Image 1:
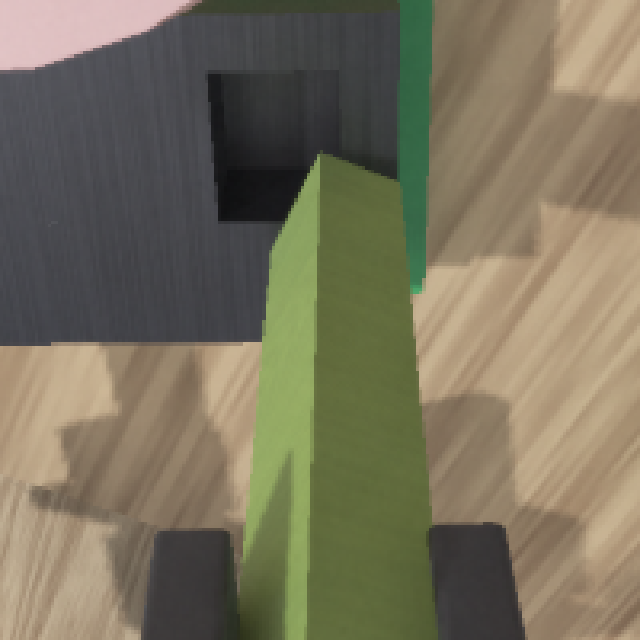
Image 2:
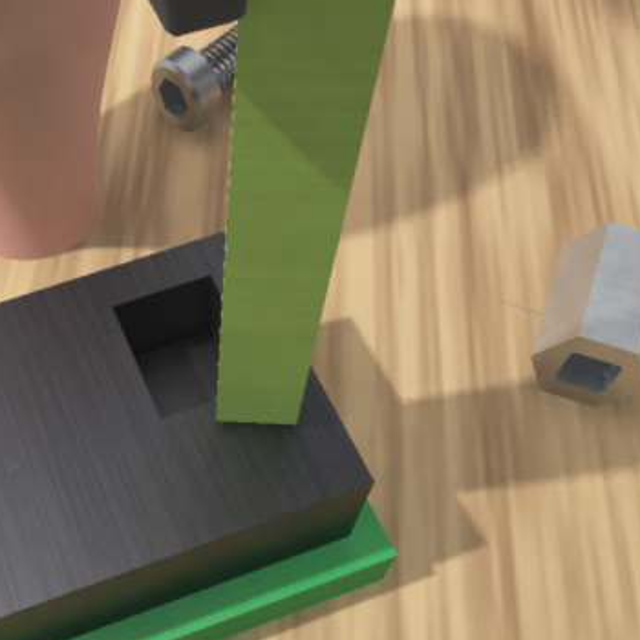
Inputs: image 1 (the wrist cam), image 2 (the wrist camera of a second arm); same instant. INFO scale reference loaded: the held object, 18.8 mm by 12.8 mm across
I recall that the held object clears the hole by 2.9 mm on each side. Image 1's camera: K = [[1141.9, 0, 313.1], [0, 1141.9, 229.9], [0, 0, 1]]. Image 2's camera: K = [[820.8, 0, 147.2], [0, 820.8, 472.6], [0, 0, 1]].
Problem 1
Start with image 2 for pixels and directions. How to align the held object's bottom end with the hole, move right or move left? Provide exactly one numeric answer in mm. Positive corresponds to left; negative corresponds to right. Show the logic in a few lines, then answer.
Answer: Tip at (256, 376), hole at (186, 343)
Gap along the axis ≈ 0.6 mm
Pushed straight in, it lands at (256, 378)
Its miss has a component of 72.0 px right
Scale that way ≈ 5.93 px/mm
Offset = 72.0 / 5.93 = 12.1 mm
Answer: 12.1

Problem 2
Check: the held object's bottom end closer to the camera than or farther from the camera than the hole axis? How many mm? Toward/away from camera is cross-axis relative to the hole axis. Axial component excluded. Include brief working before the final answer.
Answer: Image 2: tip at (256, 376), hole at (186, 343)
Image 1: tip at (334, 215), hole at (276, 149)
Let g be the gap along the axis, d the offset away from image 2's camera, and s the offset to the right in image 2
s ≈ 12.1 mm
In image 2 it looks -5.5 mm out along the axis: 0.58 g + 0.82 d - 0.06 s = -5.5
In image 1 it looks 8.9 mm out along the axis: 0.46 g - 0.85 d + 0.27 s = 8.9
Solving: g = 0.6 mm, d = -6.3 mm
Answer: closer, 6.3 mm

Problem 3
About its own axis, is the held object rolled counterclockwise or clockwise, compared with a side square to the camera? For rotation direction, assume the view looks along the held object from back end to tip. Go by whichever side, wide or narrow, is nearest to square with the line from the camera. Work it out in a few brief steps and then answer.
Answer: Across its tip, its midline runs from (223, 374) to (291, 377)
Square to the camera, that would run from (223, 372) to (290, 380)
So it's rolled about 5° counterclockwise
Answer: counterclockwise

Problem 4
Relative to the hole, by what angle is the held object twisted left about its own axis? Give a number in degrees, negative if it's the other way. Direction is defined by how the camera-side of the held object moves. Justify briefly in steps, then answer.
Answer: Across its tip, its midline runs from (223, 374) to (291, 377)
Matched to the hole, that would run from (225, 386) to (288, 365)
So it's rolled about 25° left
Answer: 25
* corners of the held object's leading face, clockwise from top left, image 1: (323, 155), (393, 182), (345, 271), (278, 246)
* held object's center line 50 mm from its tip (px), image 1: (333, 440)
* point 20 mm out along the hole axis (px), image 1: (269, 219)
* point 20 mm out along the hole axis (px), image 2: (186, 265)
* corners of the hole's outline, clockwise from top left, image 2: (111, 306), (210, 274), (265, 383), (160, 419)
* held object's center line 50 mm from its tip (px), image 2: (289, 131)
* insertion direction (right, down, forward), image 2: [0.05, 0.44, 0.90]
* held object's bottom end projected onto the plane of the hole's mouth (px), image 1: (334, 213)

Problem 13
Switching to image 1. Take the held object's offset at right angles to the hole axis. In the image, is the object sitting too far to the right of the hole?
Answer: Yes

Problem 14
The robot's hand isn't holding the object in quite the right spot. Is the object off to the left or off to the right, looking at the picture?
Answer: It's off to the right.
